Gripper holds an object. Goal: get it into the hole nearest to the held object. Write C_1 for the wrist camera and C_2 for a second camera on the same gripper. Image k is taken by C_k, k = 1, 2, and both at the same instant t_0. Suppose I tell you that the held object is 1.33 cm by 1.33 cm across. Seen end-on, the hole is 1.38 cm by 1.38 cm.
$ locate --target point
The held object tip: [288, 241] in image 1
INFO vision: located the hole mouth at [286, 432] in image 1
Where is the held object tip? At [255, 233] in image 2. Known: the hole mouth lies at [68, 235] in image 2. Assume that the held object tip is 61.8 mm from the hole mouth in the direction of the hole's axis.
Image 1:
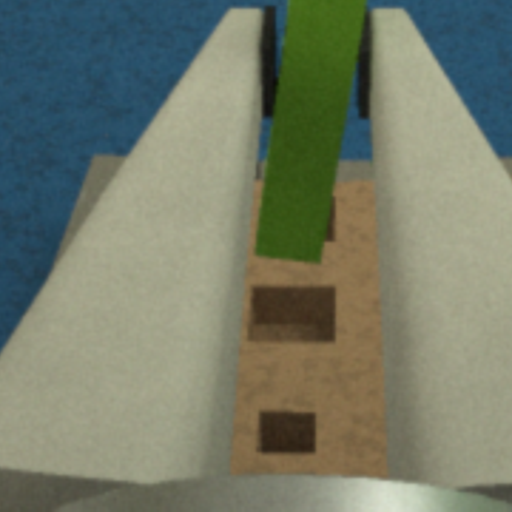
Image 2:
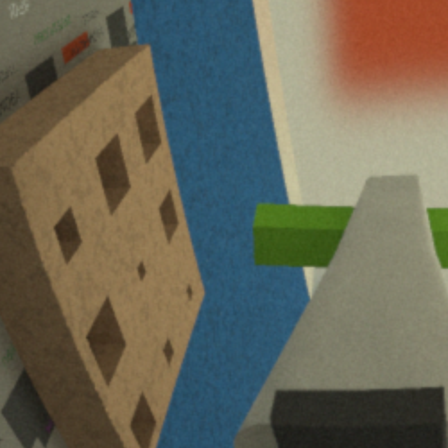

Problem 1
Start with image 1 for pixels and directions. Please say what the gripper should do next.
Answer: Tilt the object's tail end 8 degrees left and 2 degrees towards the camera, pivoting on its tip. Move the object 2 mm left. Then guide it straight in.
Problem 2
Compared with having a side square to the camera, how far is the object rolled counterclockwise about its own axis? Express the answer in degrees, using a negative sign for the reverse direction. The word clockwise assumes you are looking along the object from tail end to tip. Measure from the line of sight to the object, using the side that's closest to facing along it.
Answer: 3
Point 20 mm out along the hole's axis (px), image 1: [284, 378]
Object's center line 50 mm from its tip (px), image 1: [322, 24]
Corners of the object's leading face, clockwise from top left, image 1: [258, 218], [320, 226], [320, 264], [253, 256]
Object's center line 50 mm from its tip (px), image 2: [424, 238]
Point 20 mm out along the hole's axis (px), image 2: [124, 234]
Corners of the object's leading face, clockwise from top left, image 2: [257, 203], [258, 240], [254, 265], [252, 226]
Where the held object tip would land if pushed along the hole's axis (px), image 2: [70, 239]
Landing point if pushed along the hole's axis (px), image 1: [294, 430]
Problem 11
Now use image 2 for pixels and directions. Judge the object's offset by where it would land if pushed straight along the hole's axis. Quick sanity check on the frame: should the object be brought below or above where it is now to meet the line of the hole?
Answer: Above
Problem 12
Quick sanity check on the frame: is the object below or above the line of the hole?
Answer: Below
